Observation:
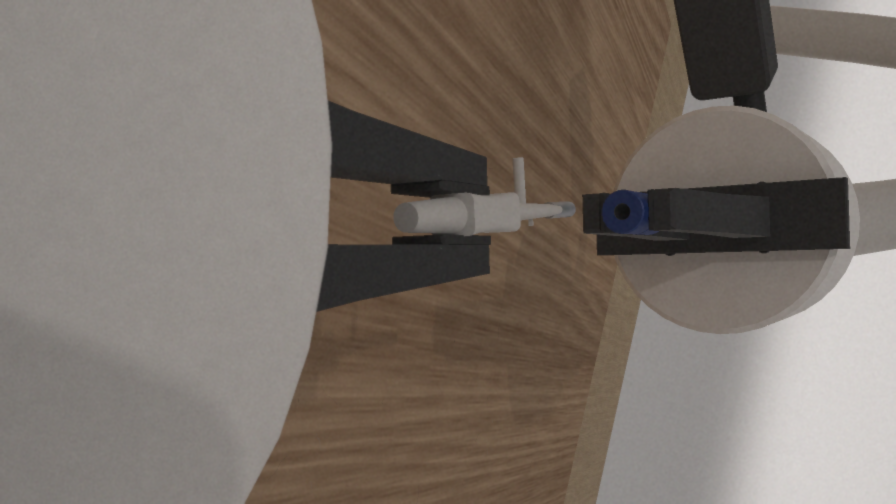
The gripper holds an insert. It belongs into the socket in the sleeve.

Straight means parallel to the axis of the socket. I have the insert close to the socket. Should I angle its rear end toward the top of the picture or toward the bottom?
Top
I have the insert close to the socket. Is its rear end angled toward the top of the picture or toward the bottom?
Bottom
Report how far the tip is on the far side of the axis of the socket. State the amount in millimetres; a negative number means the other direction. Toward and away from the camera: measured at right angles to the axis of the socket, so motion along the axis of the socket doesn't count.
+3.8
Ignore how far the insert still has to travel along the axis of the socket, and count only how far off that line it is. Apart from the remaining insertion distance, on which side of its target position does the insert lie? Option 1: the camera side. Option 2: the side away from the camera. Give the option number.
2
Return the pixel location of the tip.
(568, 209)
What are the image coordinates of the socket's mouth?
(622, 211)
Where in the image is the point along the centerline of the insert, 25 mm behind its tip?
(523, 211)
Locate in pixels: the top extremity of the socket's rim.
(623, 203)
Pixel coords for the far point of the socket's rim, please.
(614, 210)
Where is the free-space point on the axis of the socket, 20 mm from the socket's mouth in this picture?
(595, 208)
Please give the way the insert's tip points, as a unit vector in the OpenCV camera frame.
[0.52, -0.07, 0.85]
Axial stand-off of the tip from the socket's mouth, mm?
27.9 mm
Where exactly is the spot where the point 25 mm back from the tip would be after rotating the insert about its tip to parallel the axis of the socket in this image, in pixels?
(523, 204)
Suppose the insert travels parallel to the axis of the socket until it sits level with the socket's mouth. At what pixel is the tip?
(608, 213)
